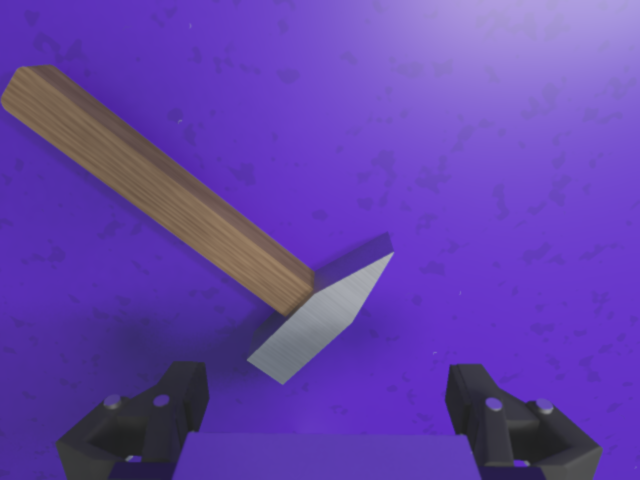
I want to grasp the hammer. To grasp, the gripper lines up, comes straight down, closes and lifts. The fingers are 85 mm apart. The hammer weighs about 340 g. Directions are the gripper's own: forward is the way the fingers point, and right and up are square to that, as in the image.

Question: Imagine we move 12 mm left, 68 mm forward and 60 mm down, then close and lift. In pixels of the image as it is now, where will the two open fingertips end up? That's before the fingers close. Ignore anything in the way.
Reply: (228, 380) and (383, 381)

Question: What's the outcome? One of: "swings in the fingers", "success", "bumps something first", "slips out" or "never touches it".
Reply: never touches it

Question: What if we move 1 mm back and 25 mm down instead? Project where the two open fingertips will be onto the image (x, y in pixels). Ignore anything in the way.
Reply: (214, 433) and (439, 436)

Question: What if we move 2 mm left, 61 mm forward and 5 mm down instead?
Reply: (235, 300) and (410, 301)

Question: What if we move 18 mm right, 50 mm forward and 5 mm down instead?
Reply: (274, 314) and (459, 315)

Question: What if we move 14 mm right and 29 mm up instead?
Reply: (241, 312) and (499, 314)
